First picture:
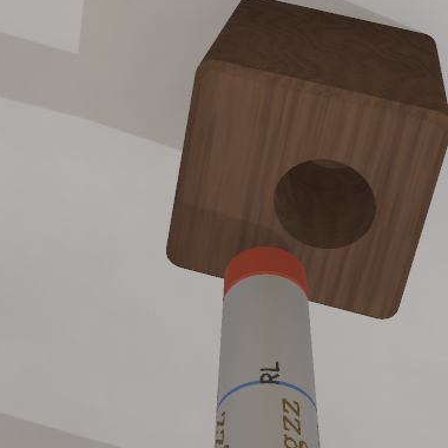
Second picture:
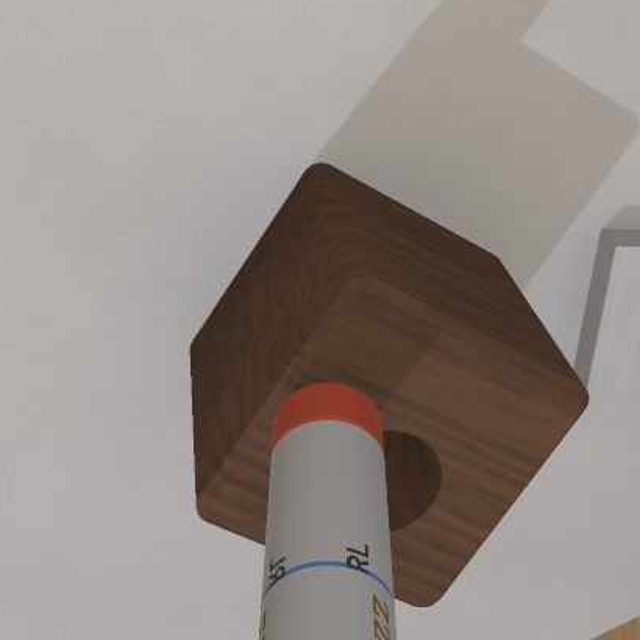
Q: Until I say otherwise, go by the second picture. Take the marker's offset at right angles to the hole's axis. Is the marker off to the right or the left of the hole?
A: It's off to the left.
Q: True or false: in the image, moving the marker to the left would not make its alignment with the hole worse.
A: False
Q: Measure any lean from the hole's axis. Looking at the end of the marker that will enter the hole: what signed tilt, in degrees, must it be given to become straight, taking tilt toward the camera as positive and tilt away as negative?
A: -4°
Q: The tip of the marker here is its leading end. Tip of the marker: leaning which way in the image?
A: Right
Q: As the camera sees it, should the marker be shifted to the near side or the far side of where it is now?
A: the far side
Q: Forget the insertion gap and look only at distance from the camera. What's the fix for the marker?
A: Move it away from the camera.
